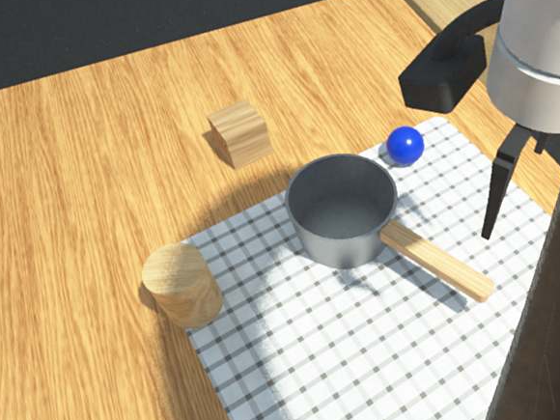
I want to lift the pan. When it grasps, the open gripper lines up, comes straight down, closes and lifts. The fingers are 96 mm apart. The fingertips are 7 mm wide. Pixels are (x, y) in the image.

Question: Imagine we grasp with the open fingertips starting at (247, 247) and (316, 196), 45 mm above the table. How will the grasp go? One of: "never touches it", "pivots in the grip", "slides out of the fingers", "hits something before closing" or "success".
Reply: pivots in the grip
